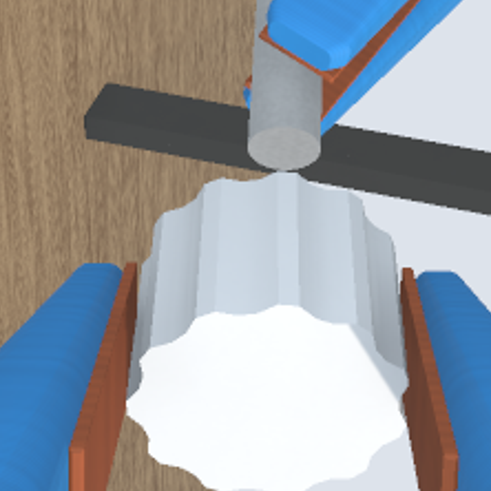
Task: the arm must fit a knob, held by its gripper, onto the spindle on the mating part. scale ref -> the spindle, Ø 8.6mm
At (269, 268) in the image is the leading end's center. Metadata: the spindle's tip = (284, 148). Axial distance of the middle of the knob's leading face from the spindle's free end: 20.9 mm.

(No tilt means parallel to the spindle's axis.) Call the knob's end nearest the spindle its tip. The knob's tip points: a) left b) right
a

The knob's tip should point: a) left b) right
b

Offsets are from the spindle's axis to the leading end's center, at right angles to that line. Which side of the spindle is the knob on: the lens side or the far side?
the lens side

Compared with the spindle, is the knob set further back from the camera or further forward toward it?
Further forward

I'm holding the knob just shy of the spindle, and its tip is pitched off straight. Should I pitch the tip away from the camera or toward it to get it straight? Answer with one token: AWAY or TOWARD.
TOWARD
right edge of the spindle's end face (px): (320, 150)
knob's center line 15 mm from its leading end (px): (269, 381)
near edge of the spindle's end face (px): (285, 127)
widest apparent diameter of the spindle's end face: 73 px
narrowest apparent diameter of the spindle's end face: 43 px
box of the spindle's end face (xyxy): [247, 127, 320, 169]
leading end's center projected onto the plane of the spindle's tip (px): (276, 108)
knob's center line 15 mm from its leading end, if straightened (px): (263, 405)
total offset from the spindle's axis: 8 mm
